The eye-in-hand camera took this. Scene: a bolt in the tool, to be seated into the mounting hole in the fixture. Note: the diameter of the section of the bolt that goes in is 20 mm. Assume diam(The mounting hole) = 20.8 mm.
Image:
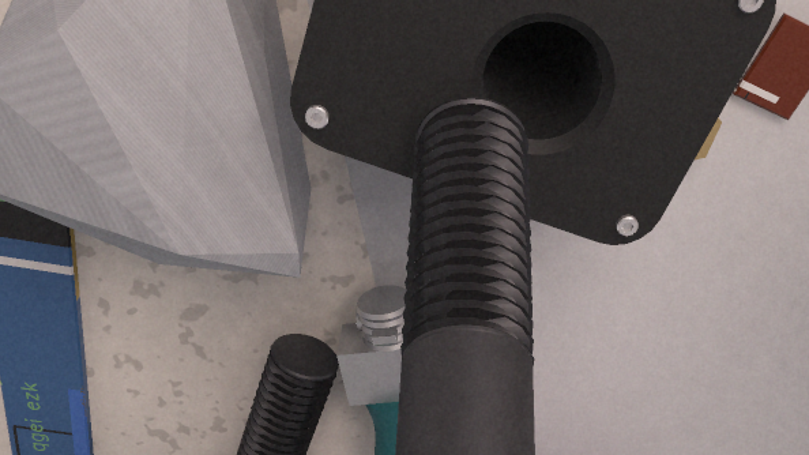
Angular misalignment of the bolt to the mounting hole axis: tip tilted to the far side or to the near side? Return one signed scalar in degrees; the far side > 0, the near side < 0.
-18.8

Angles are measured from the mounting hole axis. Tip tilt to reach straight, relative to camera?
18.8° away from the camera.

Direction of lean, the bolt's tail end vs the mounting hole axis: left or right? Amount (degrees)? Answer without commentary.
Left, 3.3°

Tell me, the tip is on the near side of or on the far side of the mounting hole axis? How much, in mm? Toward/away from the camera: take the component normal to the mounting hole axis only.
Far side, 6.5 mm

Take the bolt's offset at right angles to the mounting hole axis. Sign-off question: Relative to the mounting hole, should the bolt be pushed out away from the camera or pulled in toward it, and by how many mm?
In toward the camera, 6.5 mm

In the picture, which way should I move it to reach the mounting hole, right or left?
right

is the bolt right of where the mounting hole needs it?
no
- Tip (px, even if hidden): (471, 138)
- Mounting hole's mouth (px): (542, 87)
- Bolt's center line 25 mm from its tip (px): (469, 248)
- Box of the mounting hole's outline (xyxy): [482, 25, 603, 144]
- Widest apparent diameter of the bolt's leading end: 103 px
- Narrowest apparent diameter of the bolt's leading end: 79 px
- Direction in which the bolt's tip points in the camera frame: [0.02, -0.85, 0.53]
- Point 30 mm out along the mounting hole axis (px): (556, 162)
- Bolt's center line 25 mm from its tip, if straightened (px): (472, 205)
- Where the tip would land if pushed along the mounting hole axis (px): (471, 131)
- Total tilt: 19.1°
